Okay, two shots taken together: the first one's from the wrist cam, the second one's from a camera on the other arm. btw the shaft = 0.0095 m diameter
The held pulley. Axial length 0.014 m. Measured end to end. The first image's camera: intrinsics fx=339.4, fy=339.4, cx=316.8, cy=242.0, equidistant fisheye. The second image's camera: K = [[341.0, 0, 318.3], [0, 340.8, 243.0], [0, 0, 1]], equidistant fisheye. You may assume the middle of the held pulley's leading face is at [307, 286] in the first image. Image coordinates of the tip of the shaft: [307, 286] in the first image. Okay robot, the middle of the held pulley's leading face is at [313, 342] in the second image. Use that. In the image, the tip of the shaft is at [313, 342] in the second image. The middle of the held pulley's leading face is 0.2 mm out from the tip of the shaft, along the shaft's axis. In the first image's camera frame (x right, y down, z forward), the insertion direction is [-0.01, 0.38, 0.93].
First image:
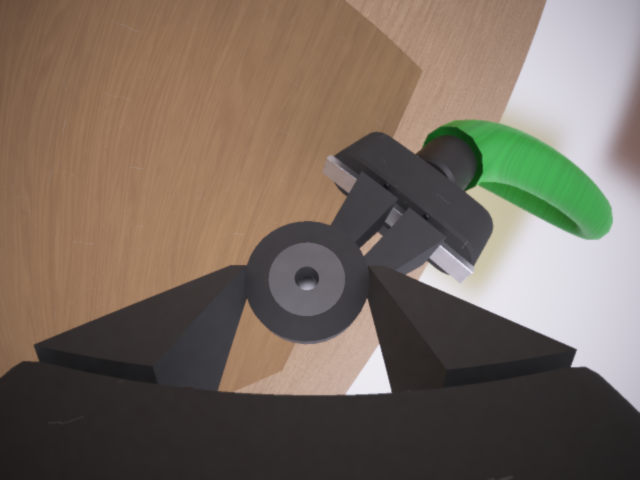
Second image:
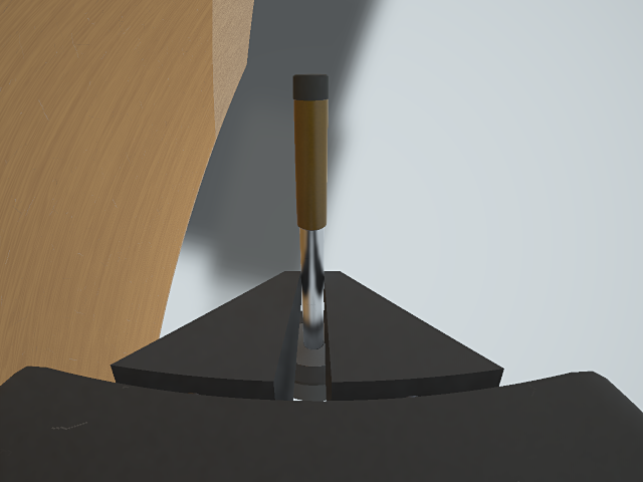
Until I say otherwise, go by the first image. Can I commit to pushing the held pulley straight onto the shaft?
Yes. It's lined up and straight, so slide it straight on.
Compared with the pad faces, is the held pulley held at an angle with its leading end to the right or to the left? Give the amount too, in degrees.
0.0°
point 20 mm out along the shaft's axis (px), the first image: [306, 273]
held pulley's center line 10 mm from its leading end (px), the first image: [306, 280]
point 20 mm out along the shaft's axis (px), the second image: [313, 367]
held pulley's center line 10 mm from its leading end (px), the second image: [313, 355]
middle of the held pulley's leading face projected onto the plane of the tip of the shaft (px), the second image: [313, 342]
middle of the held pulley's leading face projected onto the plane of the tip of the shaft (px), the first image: [307, 287]
